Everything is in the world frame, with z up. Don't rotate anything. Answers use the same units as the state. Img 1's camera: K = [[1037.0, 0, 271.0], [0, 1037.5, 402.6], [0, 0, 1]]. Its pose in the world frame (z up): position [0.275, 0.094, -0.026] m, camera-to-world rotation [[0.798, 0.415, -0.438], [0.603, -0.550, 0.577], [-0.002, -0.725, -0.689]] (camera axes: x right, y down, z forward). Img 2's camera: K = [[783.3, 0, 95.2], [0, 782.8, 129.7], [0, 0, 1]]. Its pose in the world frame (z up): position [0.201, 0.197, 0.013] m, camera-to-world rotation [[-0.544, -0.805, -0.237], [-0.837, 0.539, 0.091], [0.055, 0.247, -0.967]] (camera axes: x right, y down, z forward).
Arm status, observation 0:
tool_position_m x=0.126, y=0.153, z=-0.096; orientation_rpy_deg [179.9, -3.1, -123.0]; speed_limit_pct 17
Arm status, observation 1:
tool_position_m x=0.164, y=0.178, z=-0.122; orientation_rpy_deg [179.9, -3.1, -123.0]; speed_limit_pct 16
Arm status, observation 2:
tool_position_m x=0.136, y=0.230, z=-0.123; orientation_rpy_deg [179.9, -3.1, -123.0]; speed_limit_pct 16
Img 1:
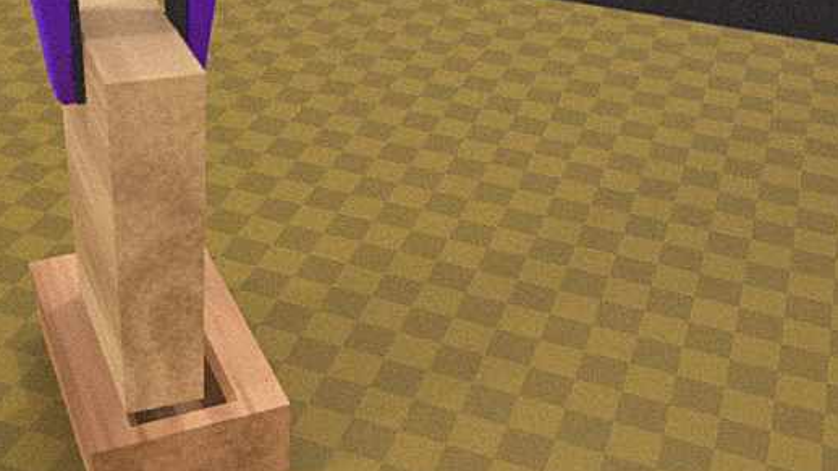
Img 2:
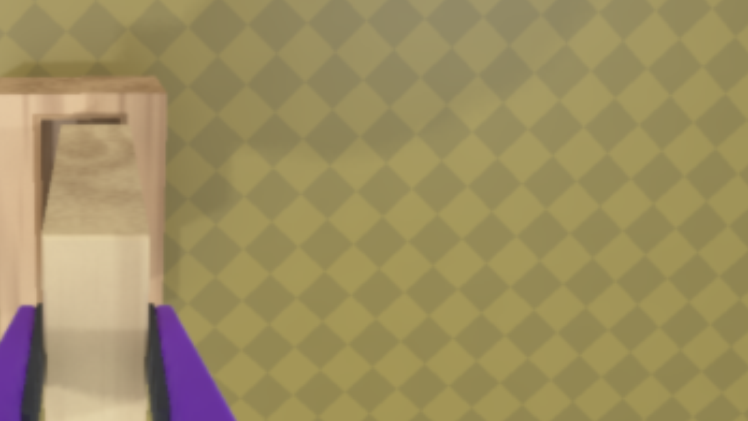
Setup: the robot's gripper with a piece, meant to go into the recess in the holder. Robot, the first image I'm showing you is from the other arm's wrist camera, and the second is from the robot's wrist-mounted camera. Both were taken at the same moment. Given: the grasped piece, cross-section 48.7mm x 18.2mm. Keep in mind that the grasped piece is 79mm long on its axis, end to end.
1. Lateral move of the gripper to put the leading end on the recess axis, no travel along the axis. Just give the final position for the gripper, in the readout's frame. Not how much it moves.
x=0.137, y=0.234, z=-0.123

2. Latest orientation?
[179.9, -3.1, -123.0]

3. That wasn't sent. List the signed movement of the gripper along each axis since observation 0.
x=0.010, y=0.077, z=-0.027
